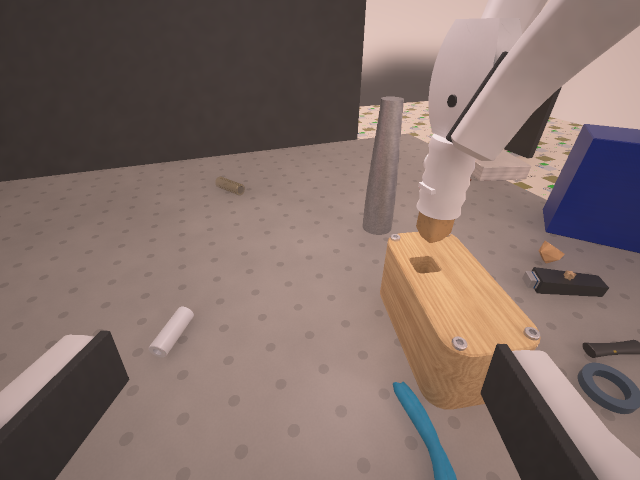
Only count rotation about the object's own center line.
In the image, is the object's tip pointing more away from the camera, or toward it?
Away
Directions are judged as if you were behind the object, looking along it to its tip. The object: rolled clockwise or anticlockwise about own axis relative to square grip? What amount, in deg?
Anticlockwise, 30°
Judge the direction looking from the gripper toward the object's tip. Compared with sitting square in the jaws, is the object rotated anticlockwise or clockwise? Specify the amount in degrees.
Anticlockwise, 30°
